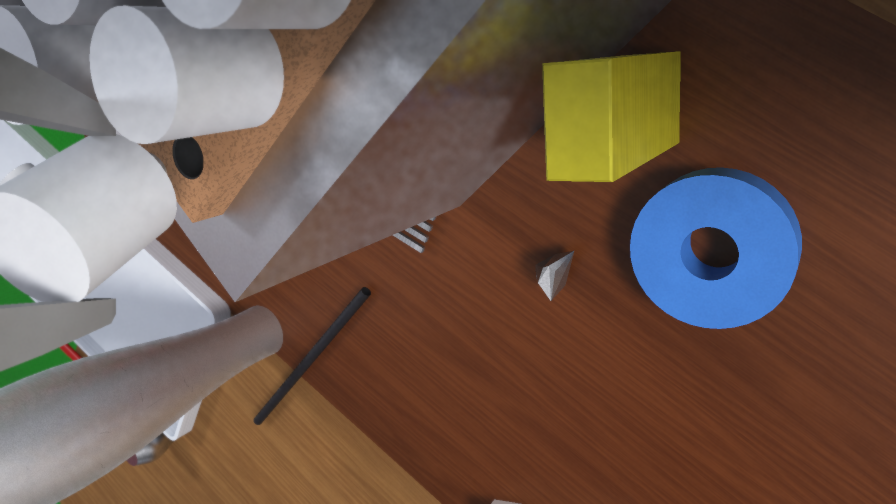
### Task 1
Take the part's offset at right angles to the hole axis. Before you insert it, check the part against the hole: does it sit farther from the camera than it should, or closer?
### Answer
Closer
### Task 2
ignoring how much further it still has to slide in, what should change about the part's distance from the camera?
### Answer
make it farther
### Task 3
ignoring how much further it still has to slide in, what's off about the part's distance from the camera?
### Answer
it's too close
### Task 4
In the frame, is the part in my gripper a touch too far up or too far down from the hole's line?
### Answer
down
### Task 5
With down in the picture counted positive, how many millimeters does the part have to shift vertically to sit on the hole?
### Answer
-1.0 mm
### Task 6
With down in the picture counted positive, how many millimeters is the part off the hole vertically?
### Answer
1.0 mm
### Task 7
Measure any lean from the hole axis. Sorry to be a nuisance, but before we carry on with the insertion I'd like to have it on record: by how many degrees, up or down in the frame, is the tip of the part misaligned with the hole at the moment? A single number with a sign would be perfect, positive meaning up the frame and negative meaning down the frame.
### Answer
+17.6°
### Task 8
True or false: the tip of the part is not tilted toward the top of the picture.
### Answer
False
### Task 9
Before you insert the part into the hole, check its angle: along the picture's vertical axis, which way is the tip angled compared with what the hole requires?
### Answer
Up
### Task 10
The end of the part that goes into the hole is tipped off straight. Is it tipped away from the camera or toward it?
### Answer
away
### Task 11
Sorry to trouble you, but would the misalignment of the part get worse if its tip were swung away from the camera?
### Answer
Yes
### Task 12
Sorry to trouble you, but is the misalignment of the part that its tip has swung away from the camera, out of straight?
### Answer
Yes
